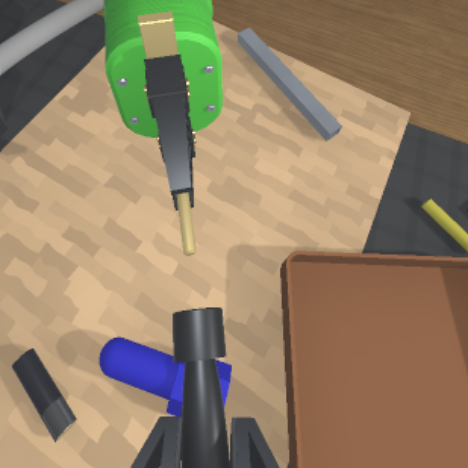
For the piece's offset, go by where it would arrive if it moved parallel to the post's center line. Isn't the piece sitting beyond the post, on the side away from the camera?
No
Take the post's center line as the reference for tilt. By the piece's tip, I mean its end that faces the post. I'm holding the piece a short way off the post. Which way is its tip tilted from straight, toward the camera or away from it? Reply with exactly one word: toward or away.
toward
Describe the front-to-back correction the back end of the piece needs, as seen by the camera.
Leaning toward the camera
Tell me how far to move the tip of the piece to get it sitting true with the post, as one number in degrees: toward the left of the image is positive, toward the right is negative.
5°
